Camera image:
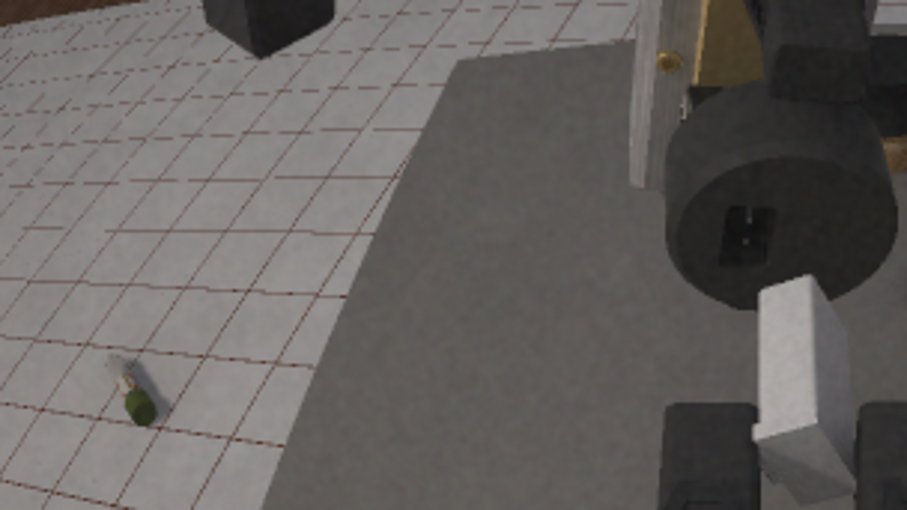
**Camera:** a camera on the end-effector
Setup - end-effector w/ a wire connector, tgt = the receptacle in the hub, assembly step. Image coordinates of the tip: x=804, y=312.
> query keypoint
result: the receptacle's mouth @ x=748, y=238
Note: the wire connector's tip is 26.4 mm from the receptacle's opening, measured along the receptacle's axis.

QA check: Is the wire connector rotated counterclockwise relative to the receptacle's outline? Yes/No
Yes
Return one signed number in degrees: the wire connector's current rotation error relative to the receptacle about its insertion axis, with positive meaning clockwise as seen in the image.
-33
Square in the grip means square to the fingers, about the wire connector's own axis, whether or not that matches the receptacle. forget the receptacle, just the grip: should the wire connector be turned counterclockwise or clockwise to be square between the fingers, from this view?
clockwise
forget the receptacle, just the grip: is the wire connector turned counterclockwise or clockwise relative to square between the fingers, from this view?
counterclockwise
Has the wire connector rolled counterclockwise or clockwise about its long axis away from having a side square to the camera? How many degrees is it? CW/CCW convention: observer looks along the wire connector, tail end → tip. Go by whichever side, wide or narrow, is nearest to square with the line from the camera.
counterclockwise, 22°
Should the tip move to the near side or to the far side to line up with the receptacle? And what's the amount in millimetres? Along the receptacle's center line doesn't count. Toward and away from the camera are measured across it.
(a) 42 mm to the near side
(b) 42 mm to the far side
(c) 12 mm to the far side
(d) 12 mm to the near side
c
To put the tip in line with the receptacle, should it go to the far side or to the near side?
far side
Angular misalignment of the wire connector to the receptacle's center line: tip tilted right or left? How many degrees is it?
right, 4°
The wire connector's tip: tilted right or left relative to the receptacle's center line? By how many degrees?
right, 4°
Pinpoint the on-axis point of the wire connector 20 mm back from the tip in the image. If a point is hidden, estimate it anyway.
x=808, y=449
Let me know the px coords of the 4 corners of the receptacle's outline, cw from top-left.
x=727, y=205, x=780, y=208, x=768, y=269, x=717, y=267
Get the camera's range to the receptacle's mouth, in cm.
15.5 cm
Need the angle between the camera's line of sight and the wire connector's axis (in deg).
46°
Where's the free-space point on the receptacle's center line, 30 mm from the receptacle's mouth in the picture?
x=763, y=406
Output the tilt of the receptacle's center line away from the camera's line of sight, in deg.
44°
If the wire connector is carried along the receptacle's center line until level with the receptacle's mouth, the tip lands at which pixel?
x=785, y=166
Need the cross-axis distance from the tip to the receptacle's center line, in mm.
14 mm
